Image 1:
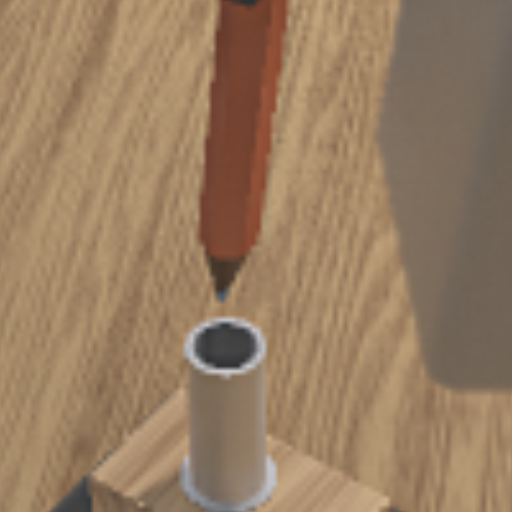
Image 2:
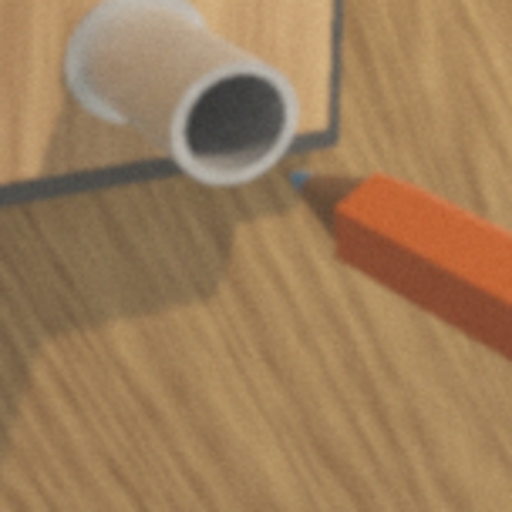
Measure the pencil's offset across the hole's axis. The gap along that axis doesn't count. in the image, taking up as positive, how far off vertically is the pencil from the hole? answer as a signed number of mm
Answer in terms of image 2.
-2.7 mm

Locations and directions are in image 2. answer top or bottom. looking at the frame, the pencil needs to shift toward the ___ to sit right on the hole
top

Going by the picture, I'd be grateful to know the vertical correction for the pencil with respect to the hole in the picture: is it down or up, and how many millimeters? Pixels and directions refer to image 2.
Up, 2.7 mm

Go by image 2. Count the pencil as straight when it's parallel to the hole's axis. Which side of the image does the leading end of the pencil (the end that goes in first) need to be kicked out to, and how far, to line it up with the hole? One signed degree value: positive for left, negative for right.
-7.1°

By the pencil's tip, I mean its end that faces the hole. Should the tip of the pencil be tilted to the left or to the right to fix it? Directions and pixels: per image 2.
The tip should be tilted to the right.

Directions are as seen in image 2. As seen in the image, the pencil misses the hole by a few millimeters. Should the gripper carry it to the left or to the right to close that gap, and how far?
To the left, 0.9 mm

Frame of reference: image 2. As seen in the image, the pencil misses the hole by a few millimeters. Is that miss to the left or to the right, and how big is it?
To the right, 0.9 mm

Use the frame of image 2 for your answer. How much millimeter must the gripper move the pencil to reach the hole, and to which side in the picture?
0.9 mm to the left
